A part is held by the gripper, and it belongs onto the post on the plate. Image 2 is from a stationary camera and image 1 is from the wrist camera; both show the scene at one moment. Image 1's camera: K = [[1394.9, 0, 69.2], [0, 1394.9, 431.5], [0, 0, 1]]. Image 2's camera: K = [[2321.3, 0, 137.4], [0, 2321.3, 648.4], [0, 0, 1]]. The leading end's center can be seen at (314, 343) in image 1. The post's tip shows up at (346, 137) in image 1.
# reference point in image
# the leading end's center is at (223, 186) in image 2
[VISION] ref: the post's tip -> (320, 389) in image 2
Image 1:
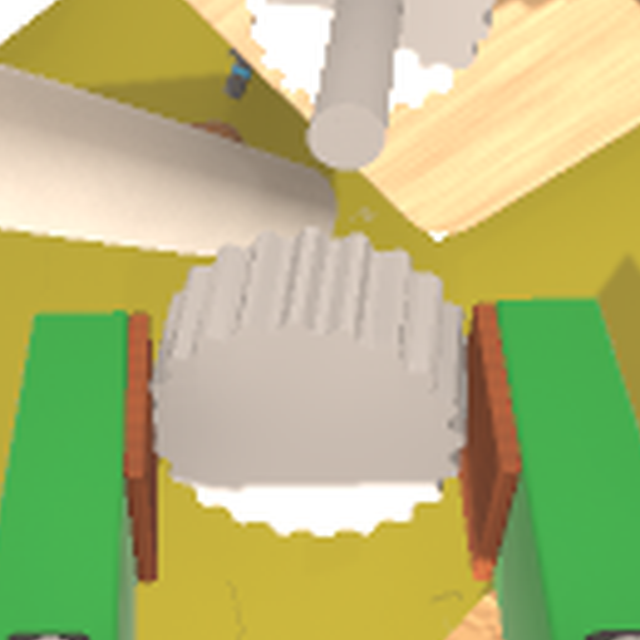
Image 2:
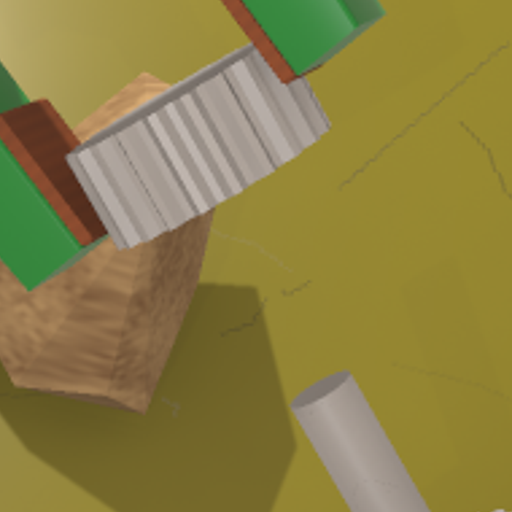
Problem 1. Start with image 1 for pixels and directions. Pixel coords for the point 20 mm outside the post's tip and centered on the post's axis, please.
(329, 243)
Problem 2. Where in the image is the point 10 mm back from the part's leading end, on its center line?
(303, 412)
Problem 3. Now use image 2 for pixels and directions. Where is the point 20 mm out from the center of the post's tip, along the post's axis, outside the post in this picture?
(243, 257)
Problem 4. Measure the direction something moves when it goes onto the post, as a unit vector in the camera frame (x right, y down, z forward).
[0.51, 0.81, 0.29]
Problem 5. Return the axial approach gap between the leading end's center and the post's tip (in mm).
28 mm
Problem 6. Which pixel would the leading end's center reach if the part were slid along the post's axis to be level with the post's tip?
(329, 370)
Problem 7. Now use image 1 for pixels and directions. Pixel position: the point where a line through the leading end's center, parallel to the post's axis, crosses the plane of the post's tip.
(340, 188)
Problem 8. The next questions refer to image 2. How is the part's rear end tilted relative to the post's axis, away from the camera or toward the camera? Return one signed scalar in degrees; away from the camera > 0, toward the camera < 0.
3
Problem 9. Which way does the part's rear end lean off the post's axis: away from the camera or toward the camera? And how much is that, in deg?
away, 3°
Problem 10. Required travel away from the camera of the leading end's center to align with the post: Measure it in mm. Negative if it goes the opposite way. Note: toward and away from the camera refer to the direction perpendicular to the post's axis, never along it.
-7
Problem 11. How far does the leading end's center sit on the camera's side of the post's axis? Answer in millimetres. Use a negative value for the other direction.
-7
